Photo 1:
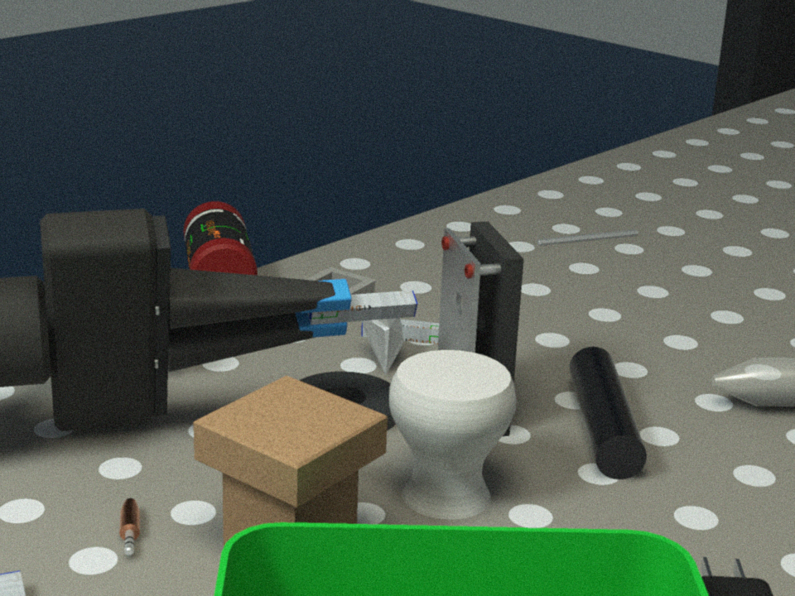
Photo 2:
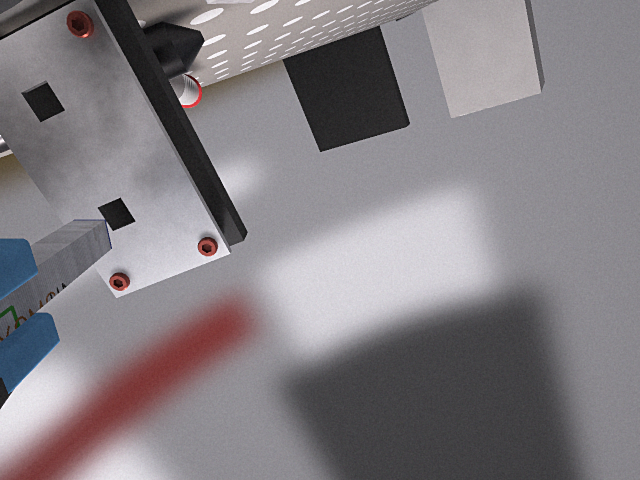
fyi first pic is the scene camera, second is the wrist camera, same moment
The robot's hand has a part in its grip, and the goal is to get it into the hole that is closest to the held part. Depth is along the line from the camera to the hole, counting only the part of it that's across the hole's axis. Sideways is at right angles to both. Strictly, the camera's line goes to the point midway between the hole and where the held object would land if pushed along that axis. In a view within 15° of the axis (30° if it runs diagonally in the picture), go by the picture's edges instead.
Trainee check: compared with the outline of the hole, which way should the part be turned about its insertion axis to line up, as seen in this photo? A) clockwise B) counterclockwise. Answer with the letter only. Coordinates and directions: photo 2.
B
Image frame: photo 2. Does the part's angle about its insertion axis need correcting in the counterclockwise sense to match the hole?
Yes.
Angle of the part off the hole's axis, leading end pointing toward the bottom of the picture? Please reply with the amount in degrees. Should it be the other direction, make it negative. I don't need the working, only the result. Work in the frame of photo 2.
0
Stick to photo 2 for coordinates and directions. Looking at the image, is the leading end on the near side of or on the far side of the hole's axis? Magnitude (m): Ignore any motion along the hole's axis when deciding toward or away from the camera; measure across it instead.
0.004 m to the near side
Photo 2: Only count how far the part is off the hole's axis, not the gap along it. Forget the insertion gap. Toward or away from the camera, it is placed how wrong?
Too much toward the camera
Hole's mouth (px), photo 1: (459, 303)
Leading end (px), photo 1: (414, 303)
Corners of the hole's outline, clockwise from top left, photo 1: (456, 291), (462, 298), (461, 316), (455, 308)
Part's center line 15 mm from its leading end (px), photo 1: (382, 305)
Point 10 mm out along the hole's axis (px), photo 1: (438, 305)
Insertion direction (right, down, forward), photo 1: [0.96, -0.07, 0.26]
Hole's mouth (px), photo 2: (116, 214)
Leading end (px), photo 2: (93, 234)
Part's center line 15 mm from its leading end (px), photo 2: (60, 257)
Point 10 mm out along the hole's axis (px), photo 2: (101, 225)
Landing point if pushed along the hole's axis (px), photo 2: (126, 210)
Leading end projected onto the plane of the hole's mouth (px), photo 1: (456, 300)
